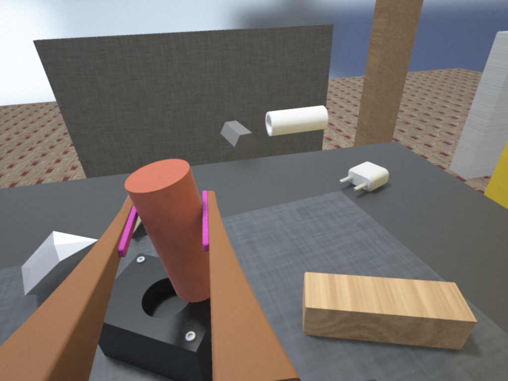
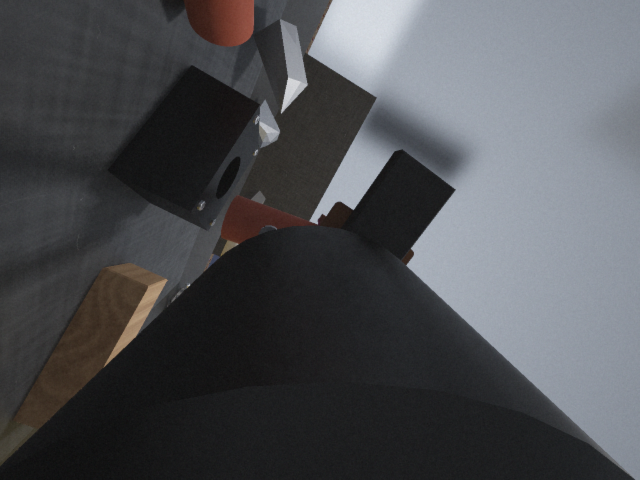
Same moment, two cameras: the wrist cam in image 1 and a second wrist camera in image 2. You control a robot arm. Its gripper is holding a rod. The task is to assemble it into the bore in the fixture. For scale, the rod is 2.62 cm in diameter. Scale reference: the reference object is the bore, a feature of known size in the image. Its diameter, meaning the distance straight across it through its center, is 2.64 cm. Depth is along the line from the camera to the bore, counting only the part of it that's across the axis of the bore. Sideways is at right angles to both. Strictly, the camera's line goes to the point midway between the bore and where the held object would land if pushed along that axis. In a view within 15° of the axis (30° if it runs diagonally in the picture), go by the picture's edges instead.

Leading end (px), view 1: x=200, y=280
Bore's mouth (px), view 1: x=167, y=296
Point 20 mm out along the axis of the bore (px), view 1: x=159, y=269
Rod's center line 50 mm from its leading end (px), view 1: x=169, y=203
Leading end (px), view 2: x=230, y=216
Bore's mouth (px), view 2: x=228, y=177
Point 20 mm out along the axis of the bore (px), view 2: x=261, y=194
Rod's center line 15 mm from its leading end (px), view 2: x=256, y=225
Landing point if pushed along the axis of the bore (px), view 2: x=213, y=208
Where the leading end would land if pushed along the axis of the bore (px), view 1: x=202, y=293

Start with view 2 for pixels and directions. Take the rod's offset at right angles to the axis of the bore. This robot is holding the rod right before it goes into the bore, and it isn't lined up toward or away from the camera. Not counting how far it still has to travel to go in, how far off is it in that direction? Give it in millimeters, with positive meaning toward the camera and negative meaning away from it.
-2 mm

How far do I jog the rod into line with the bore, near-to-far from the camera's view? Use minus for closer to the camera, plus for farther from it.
-2 mm

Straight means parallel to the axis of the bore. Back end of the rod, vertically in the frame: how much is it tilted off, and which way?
7°, up

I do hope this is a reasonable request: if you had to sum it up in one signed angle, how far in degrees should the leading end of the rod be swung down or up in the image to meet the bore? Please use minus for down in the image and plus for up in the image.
+7°

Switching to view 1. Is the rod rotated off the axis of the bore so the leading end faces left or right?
Right

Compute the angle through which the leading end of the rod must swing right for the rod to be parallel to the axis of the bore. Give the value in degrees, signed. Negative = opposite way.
-7
